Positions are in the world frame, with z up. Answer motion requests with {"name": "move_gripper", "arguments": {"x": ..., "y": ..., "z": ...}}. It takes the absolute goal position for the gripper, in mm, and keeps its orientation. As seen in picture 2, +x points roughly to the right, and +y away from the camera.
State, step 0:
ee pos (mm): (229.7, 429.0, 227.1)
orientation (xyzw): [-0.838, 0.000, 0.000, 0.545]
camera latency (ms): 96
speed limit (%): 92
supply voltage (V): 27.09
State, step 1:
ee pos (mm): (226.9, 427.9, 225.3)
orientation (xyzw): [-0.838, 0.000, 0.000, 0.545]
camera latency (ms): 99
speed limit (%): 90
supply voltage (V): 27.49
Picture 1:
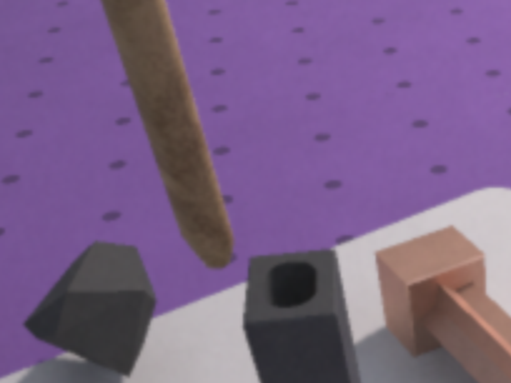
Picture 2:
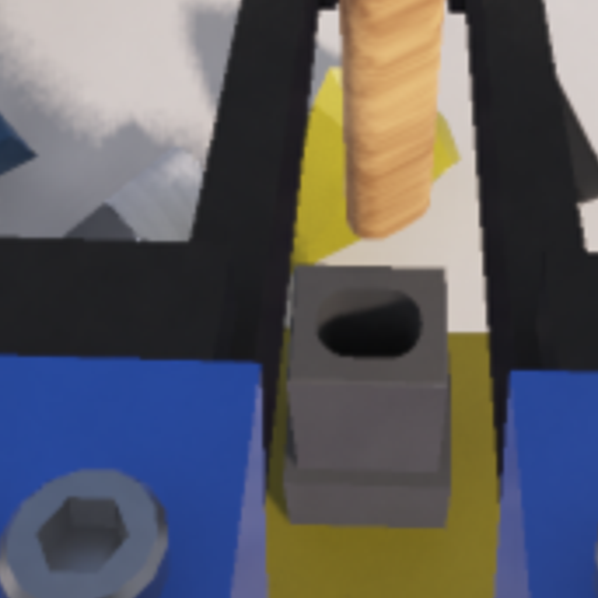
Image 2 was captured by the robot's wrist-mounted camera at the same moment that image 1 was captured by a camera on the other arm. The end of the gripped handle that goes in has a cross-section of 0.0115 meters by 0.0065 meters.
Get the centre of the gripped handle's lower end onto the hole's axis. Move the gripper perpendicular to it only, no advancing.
{"name": "move_gripper", "arguments": {"x": 224.7, "y": 416.3, "z": 225.3}}

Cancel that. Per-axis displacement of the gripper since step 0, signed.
(-2.8, -1.1, -1.8)
